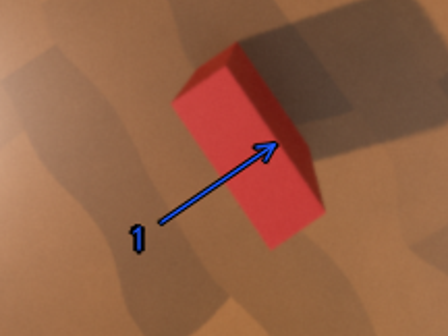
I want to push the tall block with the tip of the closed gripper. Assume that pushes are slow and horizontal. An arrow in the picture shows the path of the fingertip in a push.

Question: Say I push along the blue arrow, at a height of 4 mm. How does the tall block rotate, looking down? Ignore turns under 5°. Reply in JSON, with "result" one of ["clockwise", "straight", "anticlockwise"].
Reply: {"result": "anticlockwise"}
